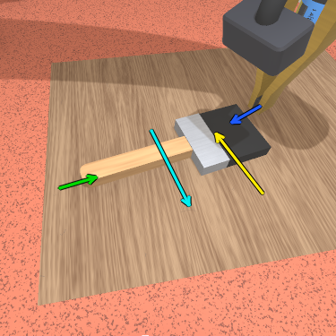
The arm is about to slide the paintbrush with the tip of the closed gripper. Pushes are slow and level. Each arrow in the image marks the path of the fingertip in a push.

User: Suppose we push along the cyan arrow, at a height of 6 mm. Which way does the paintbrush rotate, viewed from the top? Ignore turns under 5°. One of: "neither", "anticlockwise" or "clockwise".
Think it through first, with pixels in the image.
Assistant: The push goes from (151, 130) to (189, 204).
In the image, it goes mostly down.
The center of mass is at (193, 144).
The push's line passes left of the center of mass.
Pushing down, left of the center of mass, turns it counterclockwise.
Answer: anticlockwise
